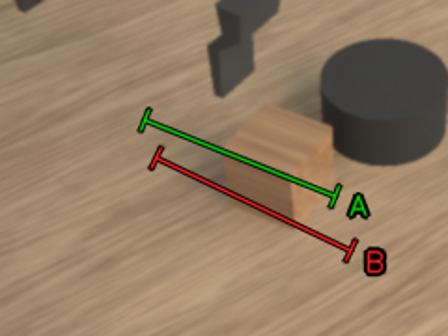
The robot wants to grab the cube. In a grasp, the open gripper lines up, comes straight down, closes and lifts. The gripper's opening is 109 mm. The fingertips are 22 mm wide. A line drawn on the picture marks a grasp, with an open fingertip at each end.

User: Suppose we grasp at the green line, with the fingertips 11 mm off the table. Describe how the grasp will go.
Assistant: It's held firmly, and lifts cleanly.
